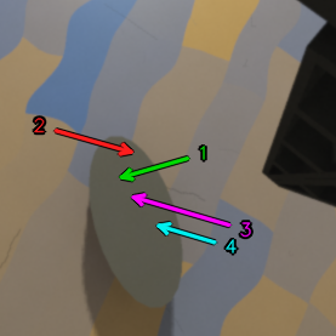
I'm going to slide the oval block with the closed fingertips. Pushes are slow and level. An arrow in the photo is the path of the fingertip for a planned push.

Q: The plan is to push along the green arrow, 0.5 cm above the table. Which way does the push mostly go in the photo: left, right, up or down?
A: left

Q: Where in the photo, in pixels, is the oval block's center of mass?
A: (132, 216)

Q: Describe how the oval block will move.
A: It slides, and turns counterclockwise by about 35° (seen from above).
